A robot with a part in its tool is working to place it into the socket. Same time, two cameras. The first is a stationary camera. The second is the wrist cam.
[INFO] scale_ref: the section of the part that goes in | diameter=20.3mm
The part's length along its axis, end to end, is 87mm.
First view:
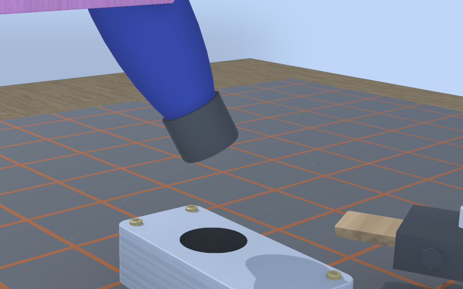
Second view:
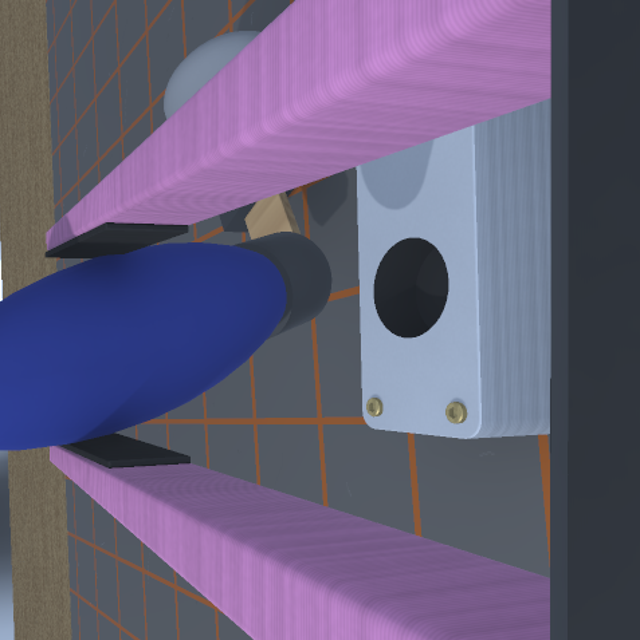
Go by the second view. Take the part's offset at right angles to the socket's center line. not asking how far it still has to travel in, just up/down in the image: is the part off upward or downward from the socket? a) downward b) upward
b
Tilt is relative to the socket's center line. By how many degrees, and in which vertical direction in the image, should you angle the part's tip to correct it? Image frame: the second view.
12° down
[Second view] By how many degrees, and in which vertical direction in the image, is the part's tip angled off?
12° up
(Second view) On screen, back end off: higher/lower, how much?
Lower, 12°
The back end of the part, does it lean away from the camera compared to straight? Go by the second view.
No
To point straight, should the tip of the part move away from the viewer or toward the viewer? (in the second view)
toward
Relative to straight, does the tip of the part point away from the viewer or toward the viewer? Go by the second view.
away
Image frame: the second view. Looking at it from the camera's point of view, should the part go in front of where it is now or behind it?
behind
